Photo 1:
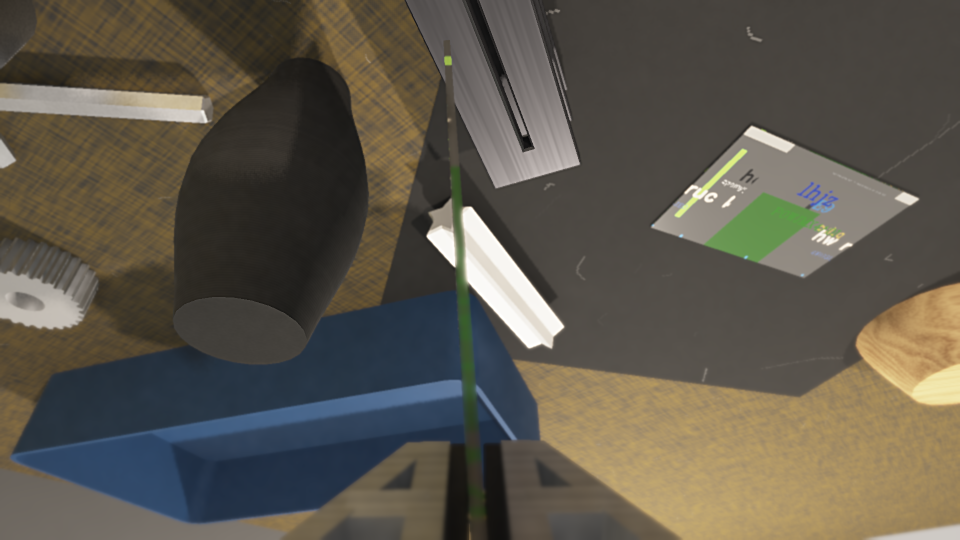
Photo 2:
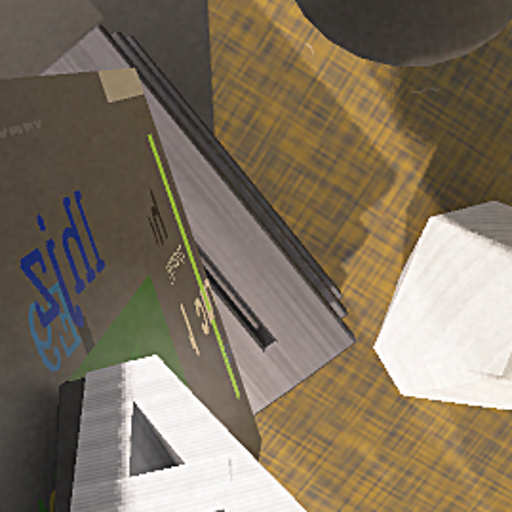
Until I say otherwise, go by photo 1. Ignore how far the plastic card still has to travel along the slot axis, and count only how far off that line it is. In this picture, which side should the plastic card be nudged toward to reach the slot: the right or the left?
It should be nudged toward the right.

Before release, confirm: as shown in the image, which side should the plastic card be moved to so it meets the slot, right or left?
Right

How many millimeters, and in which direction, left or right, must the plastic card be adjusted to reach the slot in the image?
8 mm, right

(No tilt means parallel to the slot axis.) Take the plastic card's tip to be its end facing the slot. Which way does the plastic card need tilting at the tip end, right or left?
Right

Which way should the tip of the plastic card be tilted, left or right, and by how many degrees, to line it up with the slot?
Right, 3 degrees

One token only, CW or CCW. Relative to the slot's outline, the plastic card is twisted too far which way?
CW
